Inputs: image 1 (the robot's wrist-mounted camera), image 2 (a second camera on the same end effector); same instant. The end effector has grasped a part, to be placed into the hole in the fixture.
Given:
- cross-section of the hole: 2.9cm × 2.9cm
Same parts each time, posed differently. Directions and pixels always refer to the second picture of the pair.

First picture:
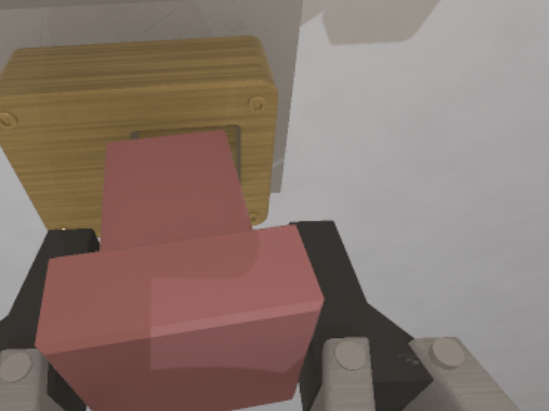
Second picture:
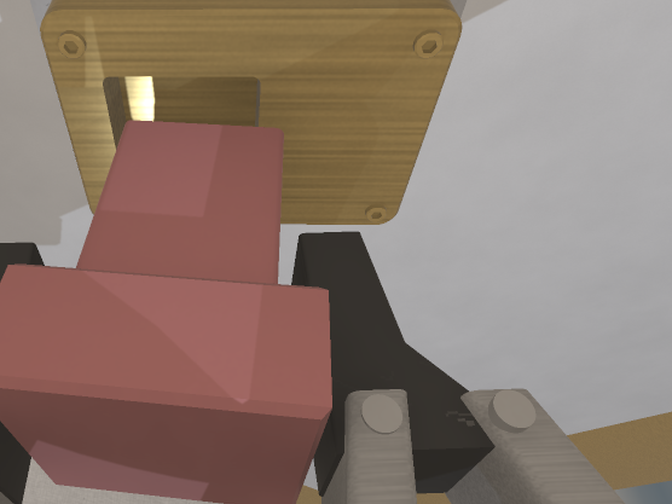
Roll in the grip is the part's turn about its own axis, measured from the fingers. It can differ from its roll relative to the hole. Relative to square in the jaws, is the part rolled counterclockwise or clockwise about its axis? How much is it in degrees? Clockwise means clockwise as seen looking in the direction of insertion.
0°
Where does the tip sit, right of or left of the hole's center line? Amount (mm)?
right, 4.7 mm
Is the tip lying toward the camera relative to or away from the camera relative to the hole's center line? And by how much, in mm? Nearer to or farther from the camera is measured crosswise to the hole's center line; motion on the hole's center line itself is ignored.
away, 3.4 mm
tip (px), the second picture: (205, 182)
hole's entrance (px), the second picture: (185, 140)

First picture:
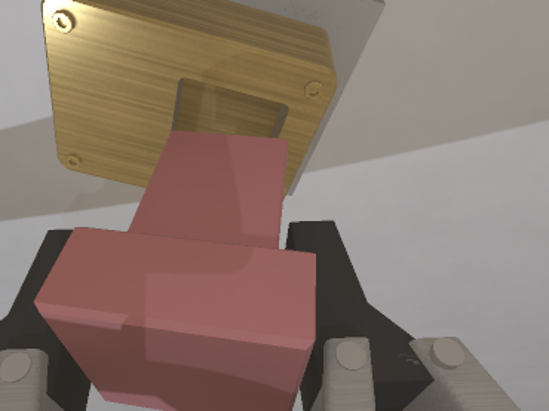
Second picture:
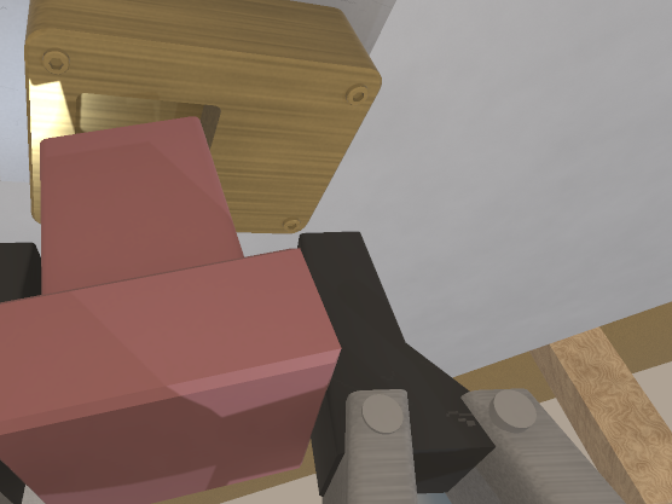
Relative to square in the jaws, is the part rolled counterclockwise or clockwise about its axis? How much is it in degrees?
0°
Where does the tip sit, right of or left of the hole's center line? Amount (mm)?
left, 2.9 mm
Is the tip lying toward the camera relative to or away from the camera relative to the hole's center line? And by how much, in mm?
toward, 3.9 mm
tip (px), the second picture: (131, 185)
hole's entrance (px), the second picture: (143, 154)

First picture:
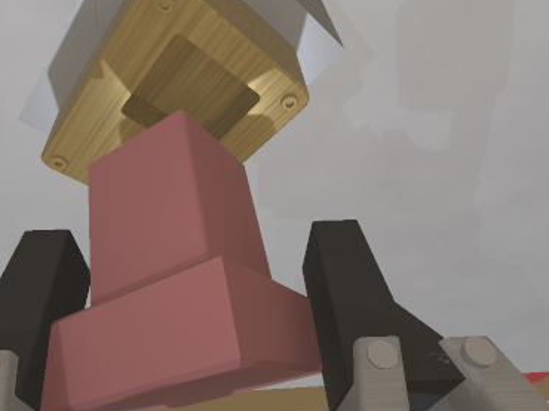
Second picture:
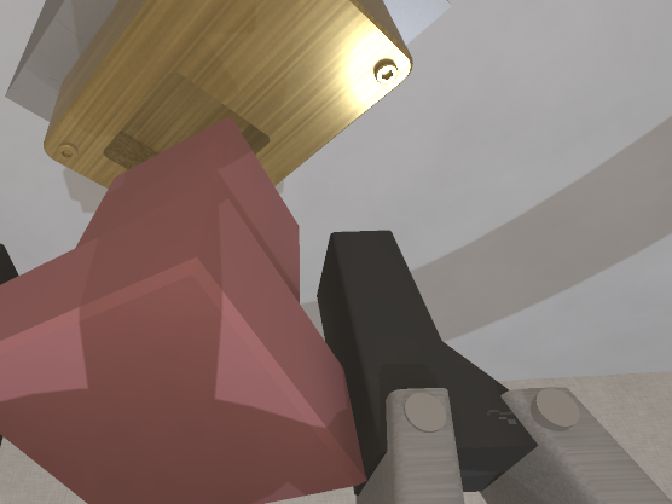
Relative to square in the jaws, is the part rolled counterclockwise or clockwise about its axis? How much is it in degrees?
counterclockwise, 31°
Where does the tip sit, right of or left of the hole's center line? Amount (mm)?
right, 4.6 mm
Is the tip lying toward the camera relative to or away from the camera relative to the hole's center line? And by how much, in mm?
toward, 3.1 mm
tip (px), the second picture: (206, 205)
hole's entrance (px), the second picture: (185, 146)
